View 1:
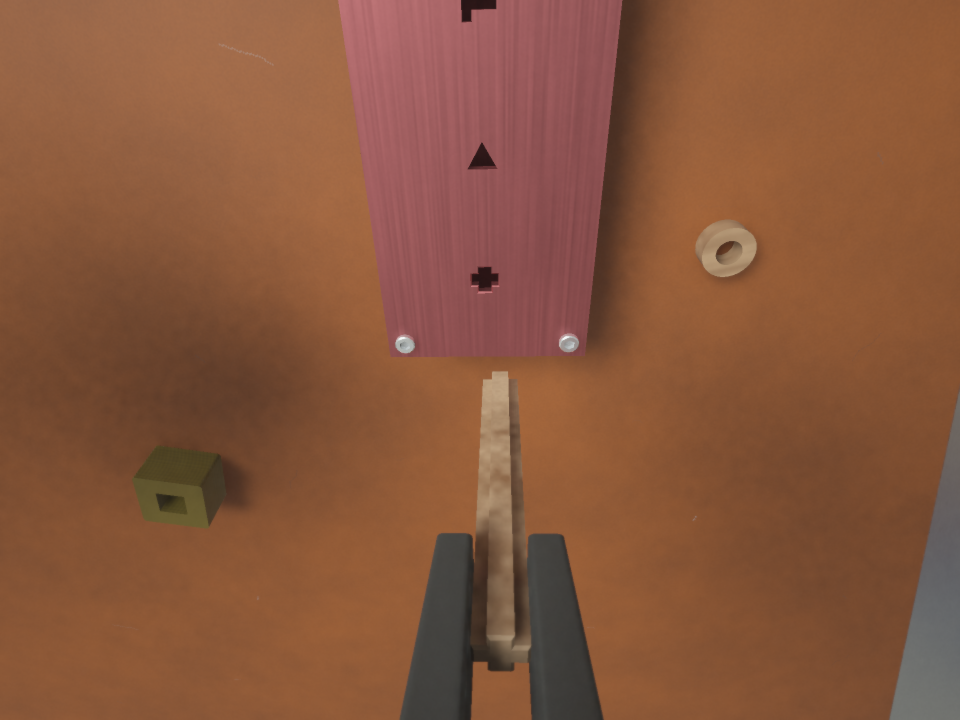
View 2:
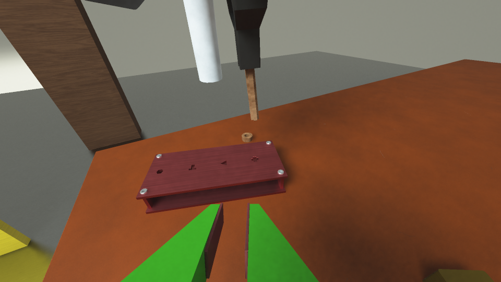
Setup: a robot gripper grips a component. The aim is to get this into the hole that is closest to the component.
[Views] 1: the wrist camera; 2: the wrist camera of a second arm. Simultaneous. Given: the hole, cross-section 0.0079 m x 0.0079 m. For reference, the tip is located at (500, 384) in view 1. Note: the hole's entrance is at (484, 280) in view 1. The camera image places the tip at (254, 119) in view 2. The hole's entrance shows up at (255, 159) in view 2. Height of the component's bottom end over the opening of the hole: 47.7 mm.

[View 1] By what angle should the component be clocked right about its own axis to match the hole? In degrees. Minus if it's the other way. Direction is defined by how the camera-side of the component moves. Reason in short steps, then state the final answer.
Across its tip, its midline runs from (485, 384) to (515, 384)
Matched to the hole, that would run from (485, 384) to (515, 384)
So it's rolled about 0°
Answer: 0

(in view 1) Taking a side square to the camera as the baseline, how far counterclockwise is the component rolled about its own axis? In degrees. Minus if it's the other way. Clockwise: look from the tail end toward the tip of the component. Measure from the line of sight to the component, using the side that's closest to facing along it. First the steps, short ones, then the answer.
Across its tip, its midline runs from (485, 384) to (515, 384)
Square to the camera, that would run from (485, 384) to (515, 384)
So it's rolled about 0°
Answer: 0

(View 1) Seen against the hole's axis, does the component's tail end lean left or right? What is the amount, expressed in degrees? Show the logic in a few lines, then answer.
Tip at (500, 384)
50 mm back along its center line: (500, 579)
If it were straight, that would be at (501, 594)
The difference has a component of 1.8 px left
At about 6.95 px/mm, that's 1.8 / 6.95 = 0.3 mm
Its tail end leans asin(0.3 / 50) = 0° that way
Answer: 0°

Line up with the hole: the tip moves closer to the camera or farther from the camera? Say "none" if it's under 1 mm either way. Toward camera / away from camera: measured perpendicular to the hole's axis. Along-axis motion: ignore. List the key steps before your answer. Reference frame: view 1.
View 1: tip at (500, 384), hole at (484, 280)
View 2: tip at (254, 119), hole at (255, 159)
Let g be the gap along the axis, d the offset away from view 1's camera, and s the offset to the right in view 1
s ≈ 4.3 mm
In view 1 it looks 22.8 mm out along the axis: 0.45 g + 0.89 d - 0.03 s = 22.8
In view 2 it looks 38.9 mm out along the axis: 0.75 g + 0.08 d + 0.65 s = 38.9
Solving: g = 48.0 mm, d = 1.5 mm
Answer: Closer

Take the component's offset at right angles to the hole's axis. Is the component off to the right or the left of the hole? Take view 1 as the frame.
It's off to the right.

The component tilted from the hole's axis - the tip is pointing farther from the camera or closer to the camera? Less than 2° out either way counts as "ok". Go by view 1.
Farther

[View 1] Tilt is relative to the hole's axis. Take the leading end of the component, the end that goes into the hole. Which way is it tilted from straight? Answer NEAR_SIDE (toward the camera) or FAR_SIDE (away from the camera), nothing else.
FAR_SIDE

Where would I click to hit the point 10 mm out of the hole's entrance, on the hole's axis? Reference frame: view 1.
(484, 296)

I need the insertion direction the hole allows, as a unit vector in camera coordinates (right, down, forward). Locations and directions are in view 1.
[0.03, -0.58, 0.82]

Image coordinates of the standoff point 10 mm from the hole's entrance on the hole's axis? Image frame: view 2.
(254, 152)

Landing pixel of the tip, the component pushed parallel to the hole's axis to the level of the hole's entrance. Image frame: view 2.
(255, 156)

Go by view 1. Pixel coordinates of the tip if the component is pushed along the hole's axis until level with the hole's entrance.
(499, 285)

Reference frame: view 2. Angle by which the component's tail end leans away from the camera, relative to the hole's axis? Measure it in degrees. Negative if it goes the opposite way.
-1
